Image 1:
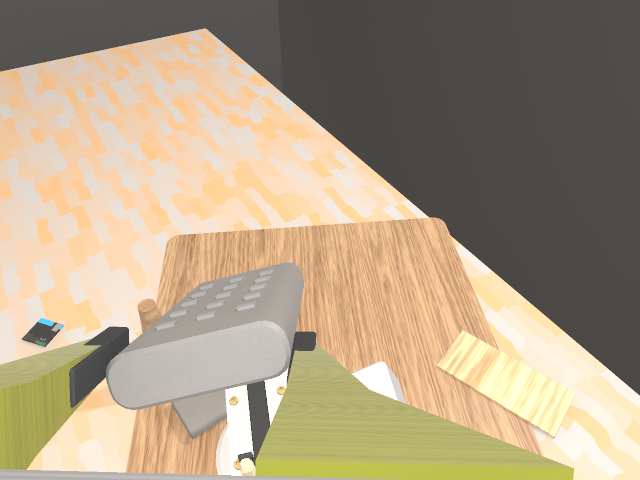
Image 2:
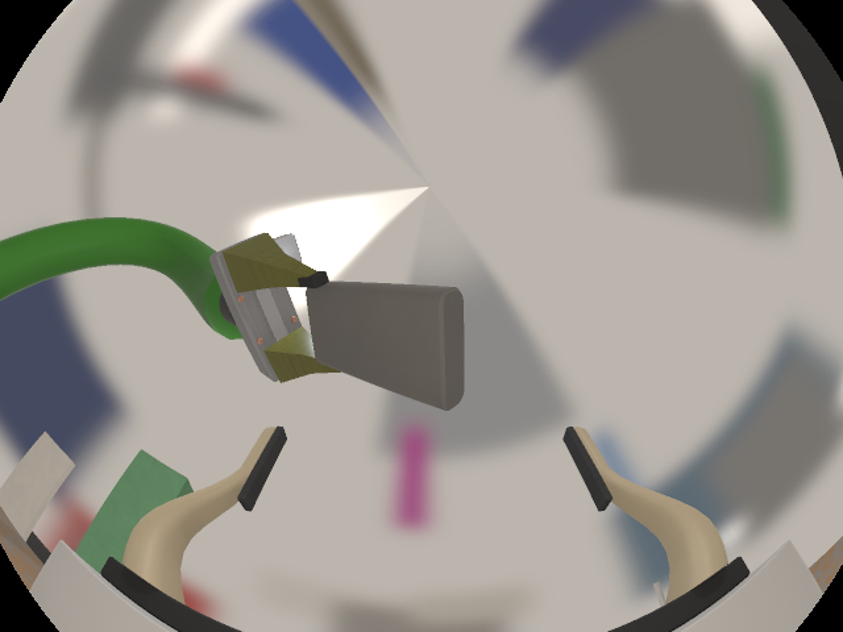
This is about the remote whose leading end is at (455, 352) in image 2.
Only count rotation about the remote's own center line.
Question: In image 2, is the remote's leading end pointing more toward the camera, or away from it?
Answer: Toward
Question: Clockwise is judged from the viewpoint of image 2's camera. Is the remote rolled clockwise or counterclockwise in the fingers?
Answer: Clockwise
